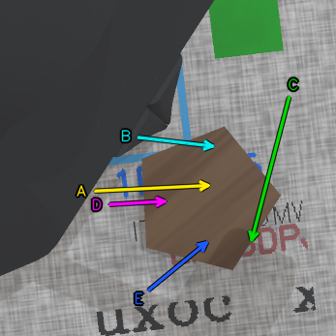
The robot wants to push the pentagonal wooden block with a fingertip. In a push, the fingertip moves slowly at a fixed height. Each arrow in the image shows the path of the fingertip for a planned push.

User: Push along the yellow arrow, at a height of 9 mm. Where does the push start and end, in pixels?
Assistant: From (95, 191) to (208, 185)

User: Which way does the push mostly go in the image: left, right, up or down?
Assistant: right

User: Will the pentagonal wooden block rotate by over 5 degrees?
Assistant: Yes
